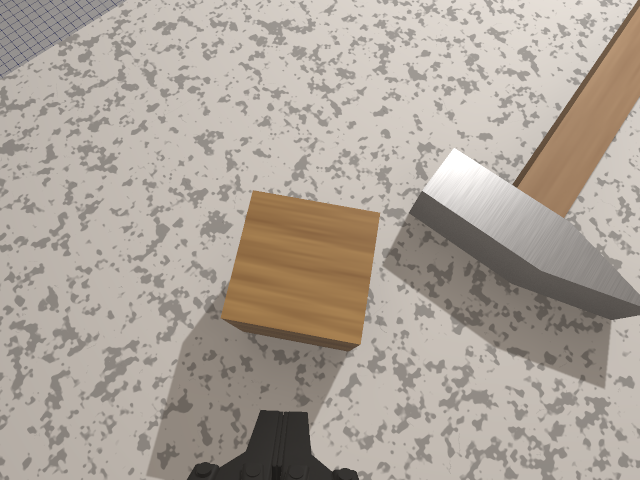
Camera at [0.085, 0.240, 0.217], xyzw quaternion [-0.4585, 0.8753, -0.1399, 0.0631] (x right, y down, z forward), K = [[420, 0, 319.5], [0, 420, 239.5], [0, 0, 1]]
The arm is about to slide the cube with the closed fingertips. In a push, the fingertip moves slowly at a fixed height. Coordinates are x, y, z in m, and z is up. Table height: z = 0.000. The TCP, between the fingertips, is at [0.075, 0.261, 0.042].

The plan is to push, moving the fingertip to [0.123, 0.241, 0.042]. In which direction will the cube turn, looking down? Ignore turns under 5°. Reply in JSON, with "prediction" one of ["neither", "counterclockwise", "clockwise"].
{"prediction": "clockwise"}
